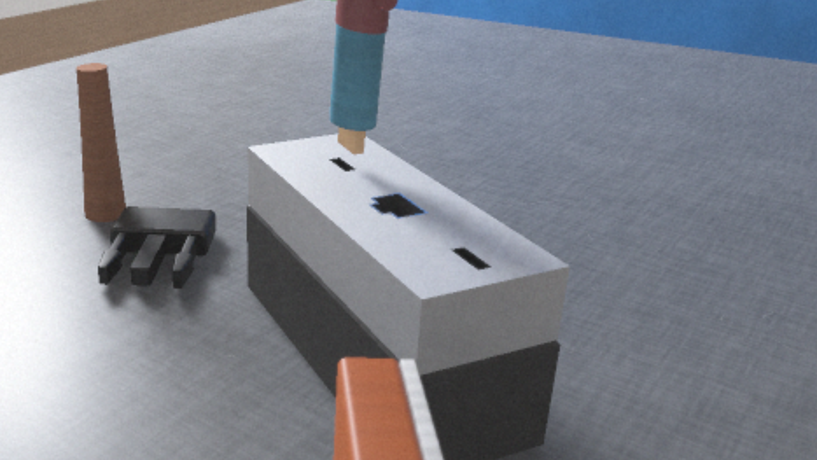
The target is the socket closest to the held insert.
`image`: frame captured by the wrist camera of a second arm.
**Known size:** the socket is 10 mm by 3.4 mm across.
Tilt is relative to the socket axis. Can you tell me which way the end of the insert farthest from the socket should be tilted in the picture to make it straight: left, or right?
Left
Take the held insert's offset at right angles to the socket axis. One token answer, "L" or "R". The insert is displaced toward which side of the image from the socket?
R
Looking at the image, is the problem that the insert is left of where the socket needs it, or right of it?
It's right of it.
